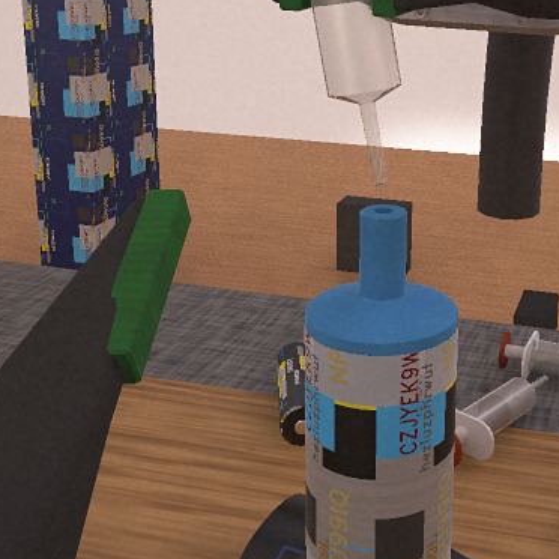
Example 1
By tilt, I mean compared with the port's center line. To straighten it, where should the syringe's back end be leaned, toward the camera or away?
It should be leaned toward the camera.
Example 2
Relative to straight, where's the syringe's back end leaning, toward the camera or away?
It's leaning away from the camera.
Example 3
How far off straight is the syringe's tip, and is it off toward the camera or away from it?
6°, toward the camera
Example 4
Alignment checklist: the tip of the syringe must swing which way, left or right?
left
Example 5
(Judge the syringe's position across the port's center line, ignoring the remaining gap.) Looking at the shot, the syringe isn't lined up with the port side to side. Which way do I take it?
Right
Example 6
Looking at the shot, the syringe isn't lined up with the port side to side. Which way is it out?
Left
